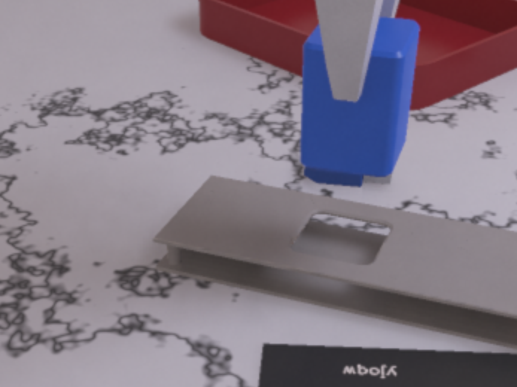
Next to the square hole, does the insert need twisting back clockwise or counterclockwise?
clockwise
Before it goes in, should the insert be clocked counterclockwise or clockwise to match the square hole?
clockwise
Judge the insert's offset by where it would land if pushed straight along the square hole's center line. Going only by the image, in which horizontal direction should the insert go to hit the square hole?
Leftward
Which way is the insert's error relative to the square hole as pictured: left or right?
Right
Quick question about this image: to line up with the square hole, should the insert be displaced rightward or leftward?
It should be displaced leftward.
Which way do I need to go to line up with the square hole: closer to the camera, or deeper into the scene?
Deeper into the scene.
